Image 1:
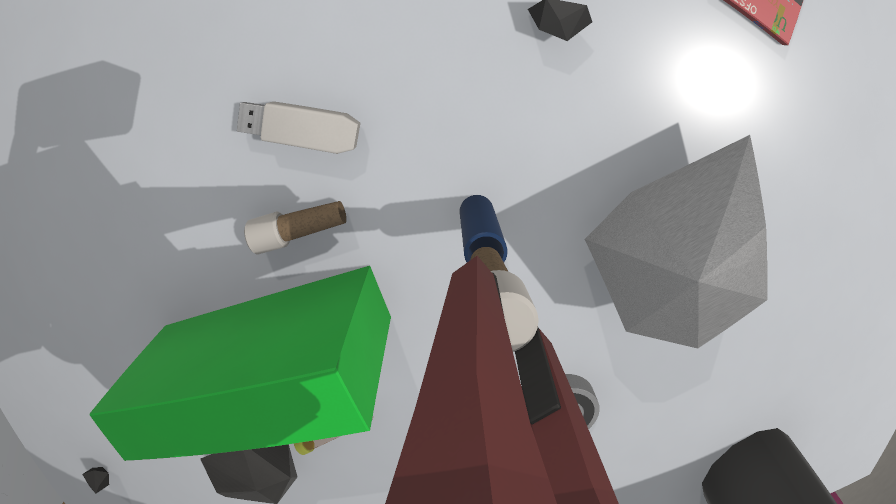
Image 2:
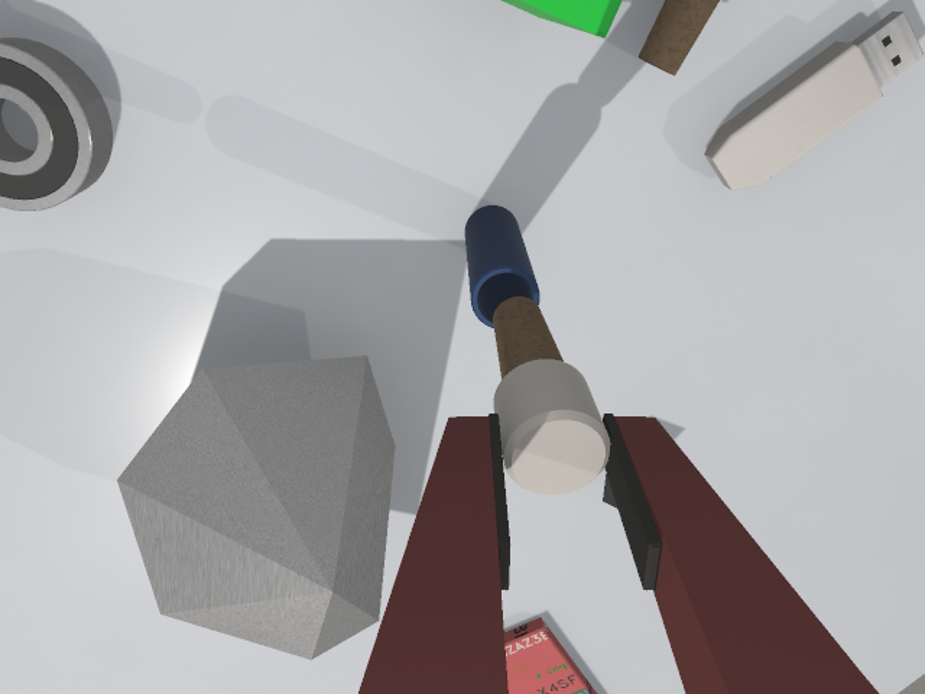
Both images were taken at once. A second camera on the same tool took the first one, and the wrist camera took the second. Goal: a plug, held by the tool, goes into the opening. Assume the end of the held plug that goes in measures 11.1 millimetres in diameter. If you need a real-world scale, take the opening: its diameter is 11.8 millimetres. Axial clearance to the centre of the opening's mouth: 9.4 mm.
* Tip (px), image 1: (485, 261)
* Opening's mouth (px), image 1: (485, 253)
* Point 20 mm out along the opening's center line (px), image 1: (491, 280)
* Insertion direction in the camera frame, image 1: [-0.01, -0.38, 0.92]
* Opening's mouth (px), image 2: (505, 299)
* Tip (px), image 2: (517, 318)
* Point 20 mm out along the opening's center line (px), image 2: (514, 342)
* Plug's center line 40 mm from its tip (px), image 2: (555, 446)
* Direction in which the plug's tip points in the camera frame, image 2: [-0.07, -0.50, 0.86]
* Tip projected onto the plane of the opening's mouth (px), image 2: (512, 299)
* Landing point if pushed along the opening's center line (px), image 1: (483, 249)
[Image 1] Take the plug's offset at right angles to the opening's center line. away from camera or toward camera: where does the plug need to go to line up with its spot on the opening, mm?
away from camera, 1 mm
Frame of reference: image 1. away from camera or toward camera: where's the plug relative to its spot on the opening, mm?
toward camera, 1 mm
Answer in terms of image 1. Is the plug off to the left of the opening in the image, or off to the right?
It's off to the left.
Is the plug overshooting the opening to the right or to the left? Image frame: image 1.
left
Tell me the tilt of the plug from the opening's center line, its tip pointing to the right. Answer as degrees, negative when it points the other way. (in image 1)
-2
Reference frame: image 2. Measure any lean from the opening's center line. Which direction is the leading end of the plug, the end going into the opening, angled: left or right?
left
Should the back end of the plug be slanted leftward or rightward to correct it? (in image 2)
It should be slanted leftward.
